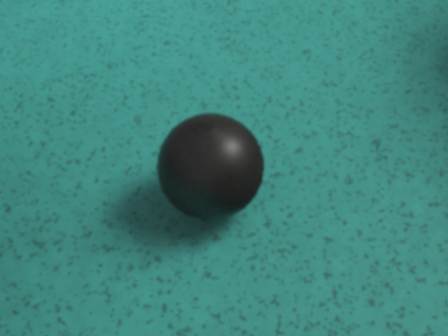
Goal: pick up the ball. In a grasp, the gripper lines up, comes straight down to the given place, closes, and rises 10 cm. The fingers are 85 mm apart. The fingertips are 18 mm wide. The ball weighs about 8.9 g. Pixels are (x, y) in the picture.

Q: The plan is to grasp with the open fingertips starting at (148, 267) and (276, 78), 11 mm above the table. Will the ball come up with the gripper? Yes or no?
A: Yes
